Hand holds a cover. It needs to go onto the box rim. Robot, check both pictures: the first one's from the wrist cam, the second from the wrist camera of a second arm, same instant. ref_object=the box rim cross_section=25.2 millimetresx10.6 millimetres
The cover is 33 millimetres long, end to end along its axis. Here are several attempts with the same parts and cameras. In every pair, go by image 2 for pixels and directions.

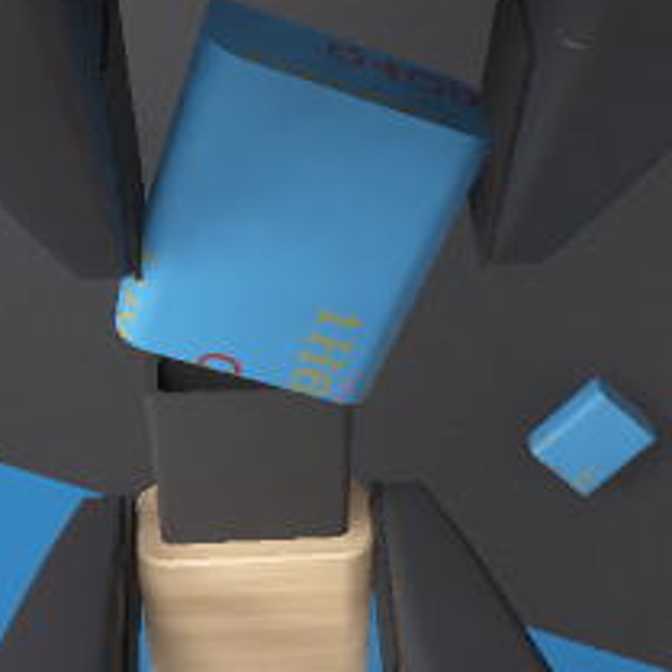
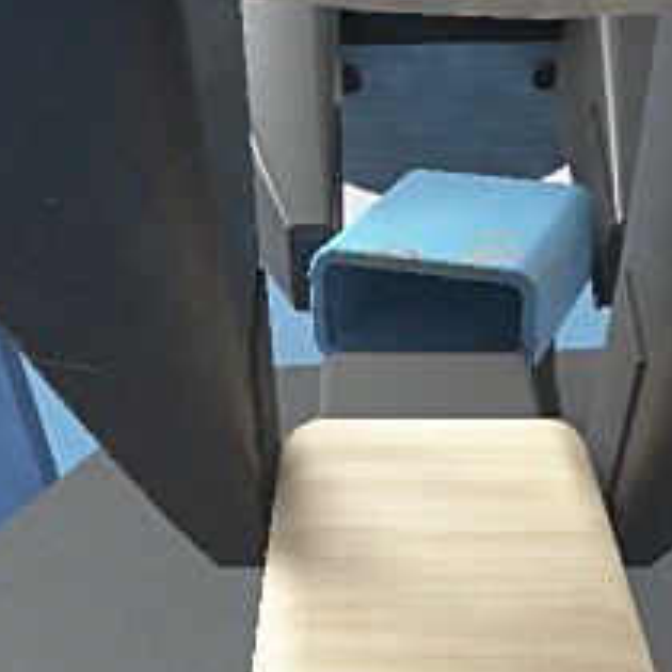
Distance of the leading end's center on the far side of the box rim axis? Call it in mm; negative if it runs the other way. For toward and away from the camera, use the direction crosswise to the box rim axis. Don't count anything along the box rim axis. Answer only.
-6.5
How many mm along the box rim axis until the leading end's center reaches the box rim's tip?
7.9 mm

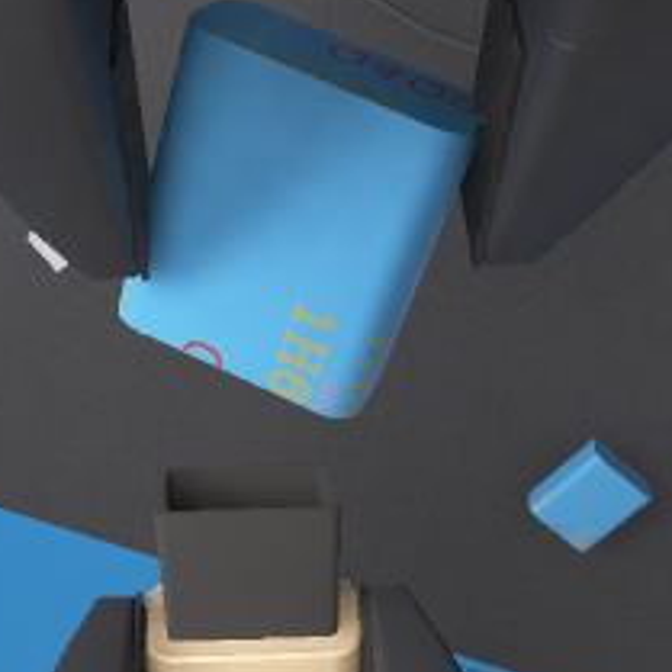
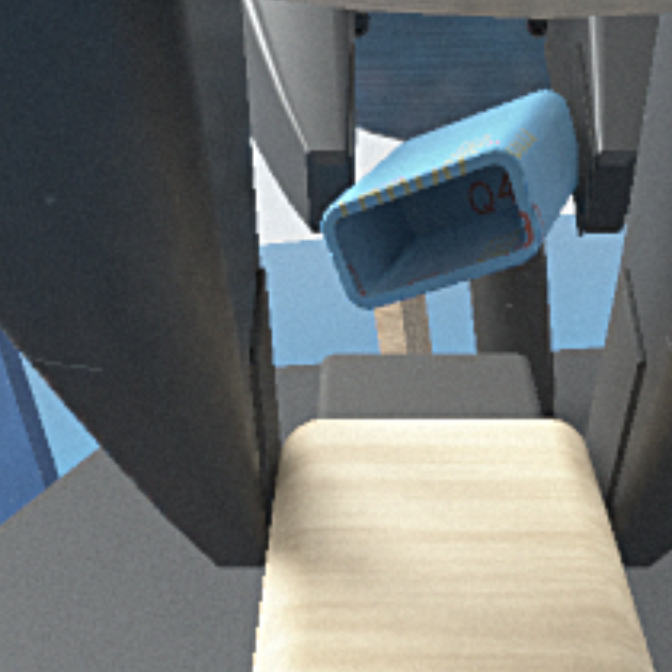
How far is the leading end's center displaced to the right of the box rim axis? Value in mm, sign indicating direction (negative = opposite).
2.4
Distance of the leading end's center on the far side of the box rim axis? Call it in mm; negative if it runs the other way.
-9.9
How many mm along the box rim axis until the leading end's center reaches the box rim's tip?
28.7 mm

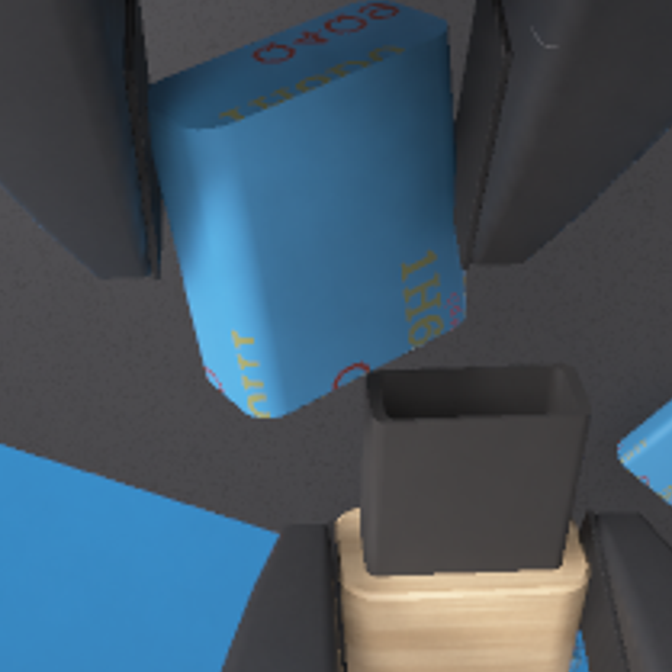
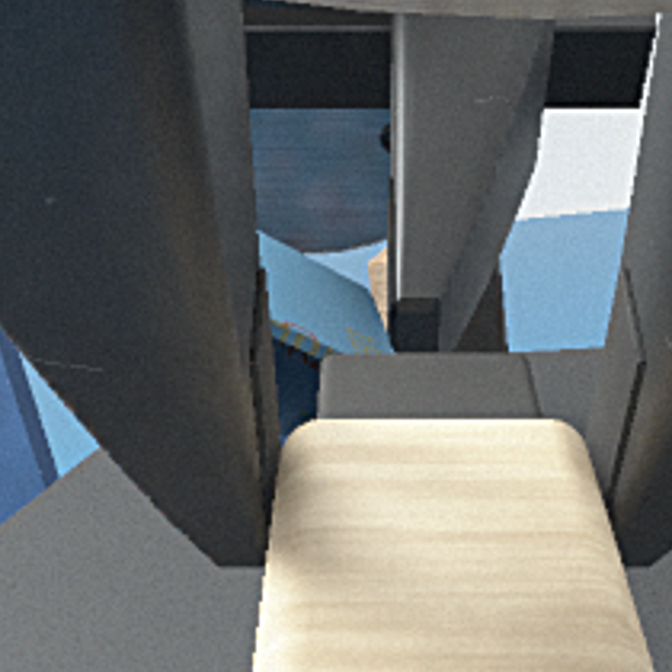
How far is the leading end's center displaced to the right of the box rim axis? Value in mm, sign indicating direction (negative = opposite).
-16.1
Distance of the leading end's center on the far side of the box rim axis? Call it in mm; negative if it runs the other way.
3.0
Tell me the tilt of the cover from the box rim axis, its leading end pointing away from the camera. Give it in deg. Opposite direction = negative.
1
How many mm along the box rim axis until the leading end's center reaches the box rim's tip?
5.8 mm

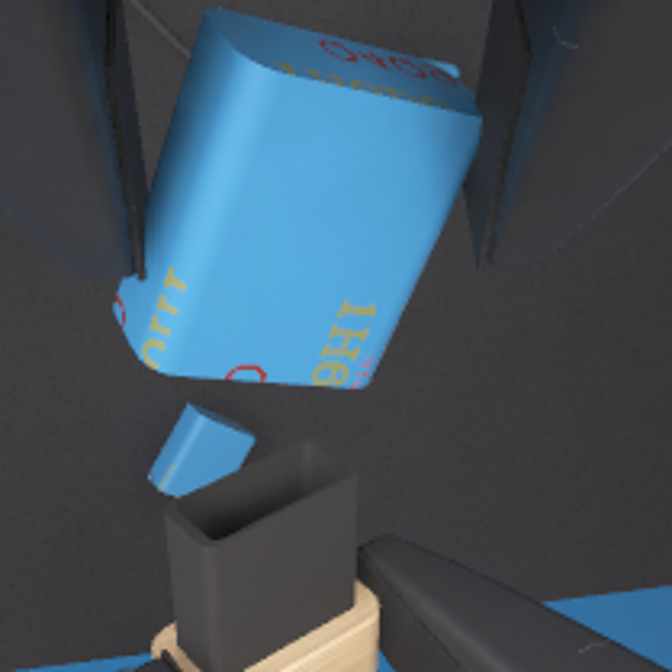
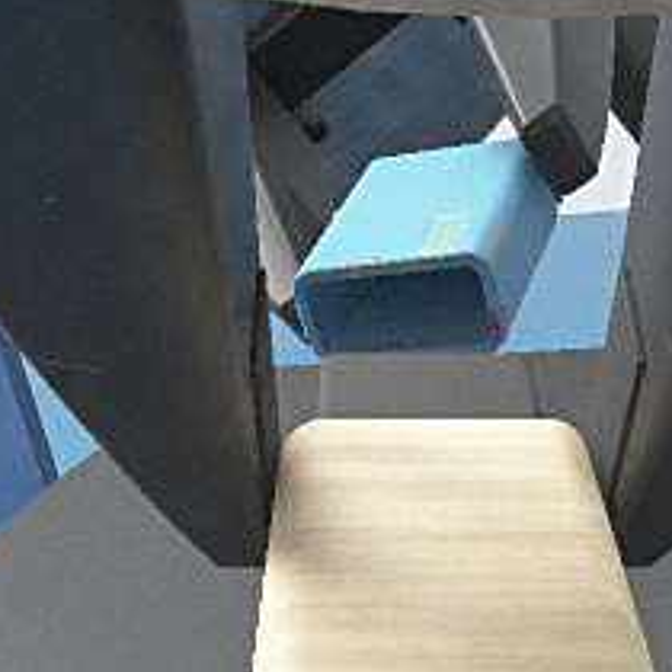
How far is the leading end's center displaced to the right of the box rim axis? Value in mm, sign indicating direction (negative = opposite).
-2.9
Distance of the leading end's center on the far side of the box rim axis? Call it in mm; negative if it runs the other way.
-1.6
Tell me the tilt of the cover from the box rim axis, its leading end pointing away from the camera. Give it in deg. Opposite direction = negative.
10
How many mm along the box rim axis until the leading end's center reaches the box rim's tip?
23.2 mm

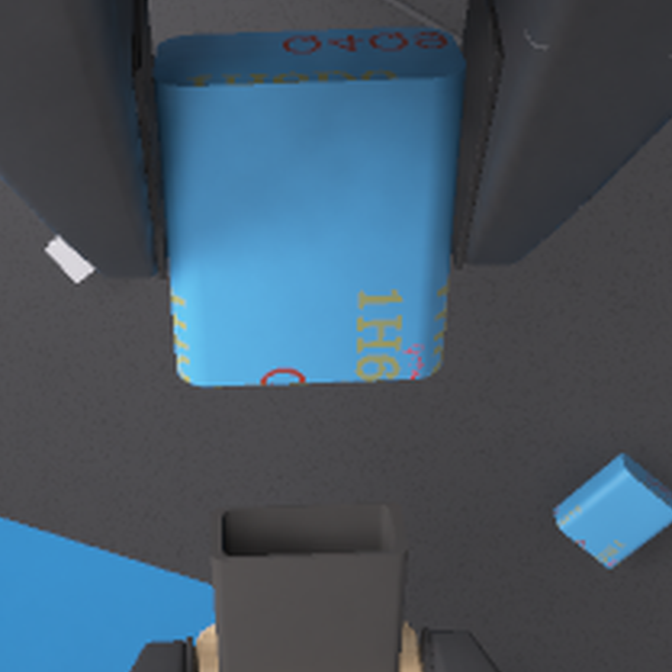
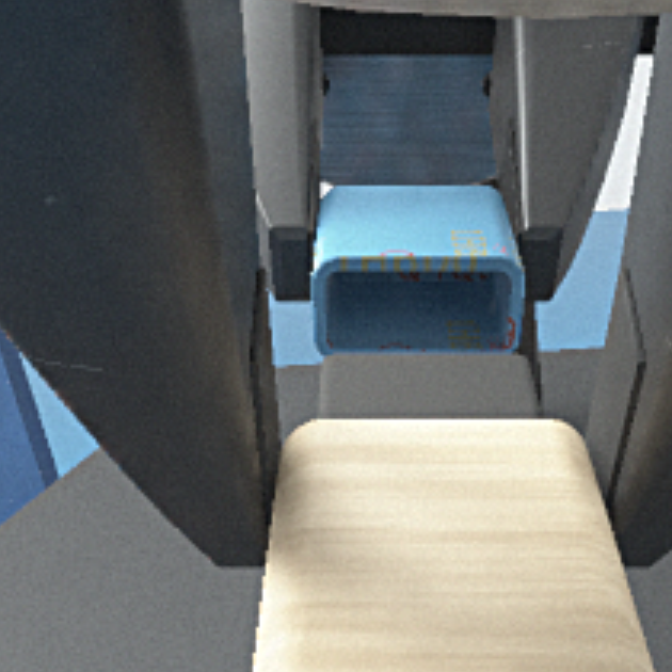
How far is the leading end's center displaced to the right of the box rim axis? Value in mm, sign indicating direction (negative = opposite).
0.0
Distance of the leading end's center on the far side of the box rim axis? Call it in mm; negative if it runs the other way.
0.0
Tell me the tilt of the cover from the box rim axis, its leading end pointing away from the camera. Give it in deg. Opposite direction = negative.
0
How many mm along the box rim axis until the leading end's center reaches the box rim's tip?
27.4 mm

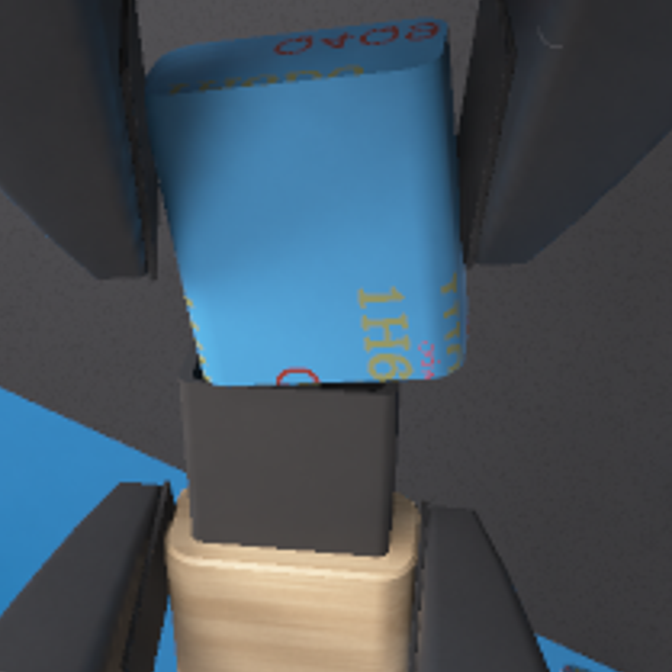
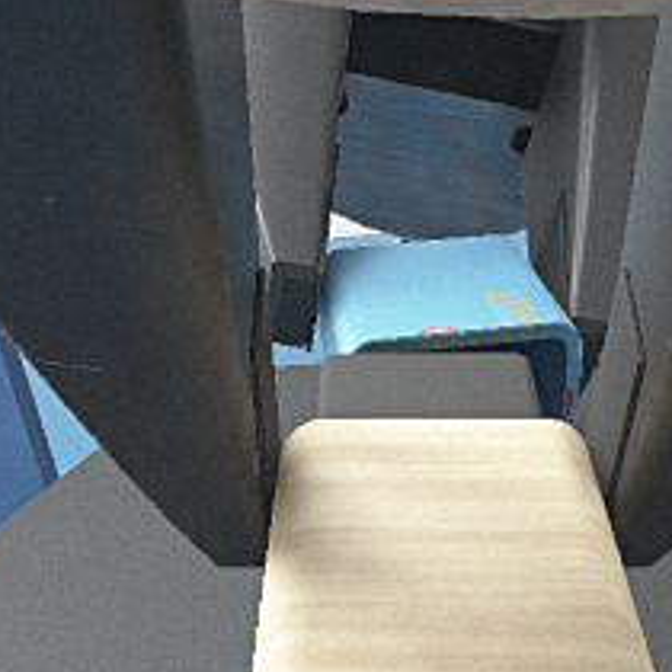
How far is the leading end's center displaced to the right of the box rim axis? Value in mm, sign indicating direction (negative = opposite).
5.0
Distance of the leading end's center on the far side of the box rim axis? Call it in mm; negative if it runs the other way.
1.1
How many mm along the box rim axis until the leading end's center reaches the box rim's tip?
2.2 mm
